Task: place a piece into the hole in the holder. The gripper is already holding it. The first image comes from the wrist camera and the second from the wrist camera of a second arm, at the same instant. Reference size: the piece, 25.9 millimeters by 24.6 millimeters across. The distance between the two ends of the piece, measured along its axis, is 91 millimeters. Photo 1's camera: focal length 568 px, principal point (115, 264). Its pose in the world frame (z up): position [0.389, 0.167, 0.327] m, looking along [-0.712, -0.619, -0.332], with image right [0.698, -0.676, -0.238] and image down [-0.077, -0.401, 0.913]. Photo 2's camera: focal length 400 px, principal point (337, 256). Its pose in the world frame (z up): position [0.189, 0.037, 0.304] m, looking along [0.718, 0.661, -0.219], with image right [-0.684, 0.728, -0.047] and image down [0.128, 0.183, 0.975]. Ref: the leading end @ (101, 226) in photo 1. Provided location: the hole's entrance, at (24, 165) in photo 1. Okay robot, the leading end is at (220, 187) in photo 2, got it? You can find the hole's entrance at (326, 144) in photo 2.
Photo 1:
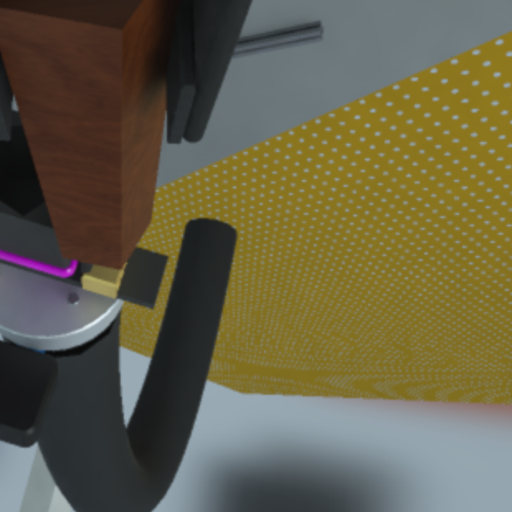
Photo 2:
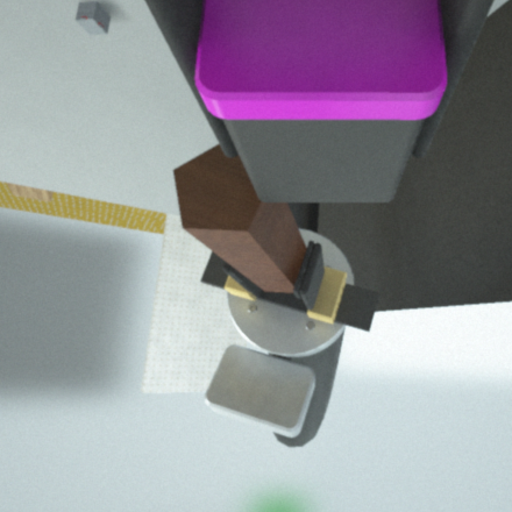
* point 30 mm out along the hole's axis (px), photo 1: (10, 105)
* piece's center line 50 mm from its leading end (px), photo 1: (92, 126)
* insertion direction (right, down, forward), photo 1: [-0.04, 0.29, 0.96]
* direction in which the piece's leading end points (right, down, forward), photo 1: [0.01, 0.31, 0.95]
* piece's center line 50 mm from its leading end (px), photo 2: (265, 244)
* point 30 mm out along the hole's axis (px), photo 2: (327, 193)
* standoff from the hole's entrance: 1 mm
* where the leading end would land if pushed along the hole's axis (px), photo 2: (219, 185)
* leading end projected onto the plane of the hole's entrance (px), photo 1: (101, 227)

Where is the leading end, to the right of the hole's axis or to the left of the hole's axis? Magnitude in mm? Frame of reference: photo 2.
left, 28 mm

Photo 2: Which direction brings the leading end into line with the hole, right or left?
right

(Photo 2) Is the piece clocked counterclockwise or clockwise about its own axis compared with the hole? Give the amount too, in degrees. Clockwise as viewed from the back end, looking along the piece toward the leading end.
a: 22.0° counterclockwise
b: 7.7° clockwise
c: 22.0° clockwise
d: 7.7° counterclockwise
a

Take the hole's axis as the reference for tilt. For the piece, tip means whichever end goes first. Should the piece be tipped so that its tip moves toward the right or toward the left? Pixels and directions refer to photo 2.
Its tip should move toward the right.

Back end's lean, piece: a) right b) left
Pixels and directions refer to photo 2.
a

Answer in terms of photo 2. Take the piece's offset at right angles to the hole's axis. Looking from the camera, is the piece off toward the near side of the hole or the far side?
Near side

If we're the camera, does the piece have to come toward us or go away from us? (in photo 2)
away from us

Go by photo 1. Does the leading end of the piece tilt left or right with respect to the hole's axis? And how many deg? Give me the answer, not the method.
right, 2.9°
